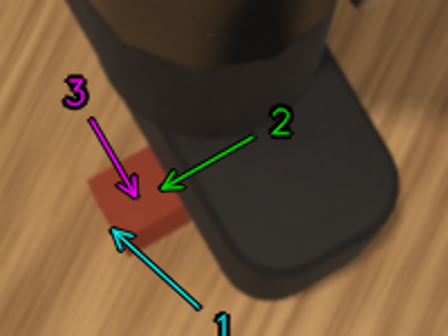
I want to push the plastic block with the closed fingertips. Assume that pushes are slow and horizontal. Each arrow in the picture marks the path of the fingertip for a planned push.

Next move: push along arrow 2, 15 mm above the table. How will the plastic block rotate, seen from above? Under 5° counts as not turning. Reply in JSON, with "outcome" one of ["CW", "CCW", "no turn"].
{"outcome": "no turn"}
